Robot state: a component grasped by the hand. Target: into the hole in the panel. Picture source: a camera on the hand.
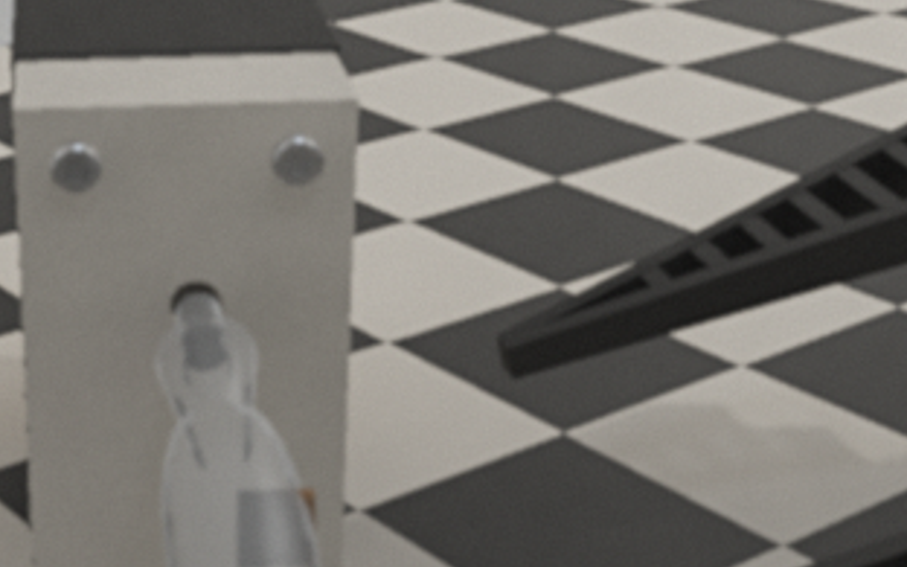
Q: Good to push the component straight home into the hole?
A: Yes. It's lined up and straight, so guide it straight in.
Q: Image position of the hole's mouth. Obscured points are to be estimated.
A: [196, 305]
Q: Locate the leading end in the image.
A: [197, 313]
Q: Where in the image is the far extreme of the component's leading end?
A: [201, 332]
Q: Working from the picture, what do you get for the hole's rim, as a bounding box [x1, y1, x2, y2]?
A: [171, 282, 221, 327]
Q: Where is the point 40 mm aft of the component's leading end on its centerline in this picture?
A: [237, 531]
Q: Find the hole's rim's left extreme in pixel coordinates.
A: [171, 309]
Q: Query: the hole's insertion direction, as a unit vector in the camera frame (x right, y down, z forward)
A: [-0.03, -0.42, 0.91]
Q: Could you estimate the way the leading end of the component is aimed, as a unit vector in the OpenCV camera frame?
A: [-0.03, -0.42, 0.91]
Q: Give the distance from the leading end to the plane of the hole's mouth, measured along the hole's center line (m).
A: 0.0019 m
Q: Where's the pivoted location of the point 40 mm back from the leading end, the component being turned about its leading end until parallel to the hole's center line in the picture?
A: [237, 531]
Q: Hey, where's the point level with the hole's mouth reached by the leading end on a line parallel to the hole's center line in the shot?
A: [196, 305]
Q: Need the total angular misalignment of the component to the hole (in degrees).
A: 0°
